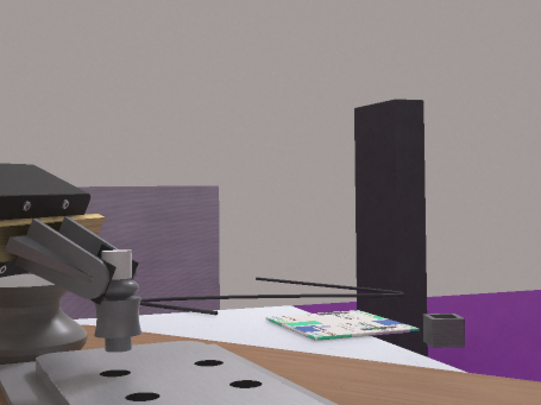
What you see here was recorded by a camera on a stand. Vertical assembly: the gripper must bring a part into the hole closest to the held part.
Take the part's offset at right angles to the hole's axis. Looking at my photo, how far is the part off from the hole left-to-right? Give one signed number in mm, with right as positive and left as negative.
+1.6 mm
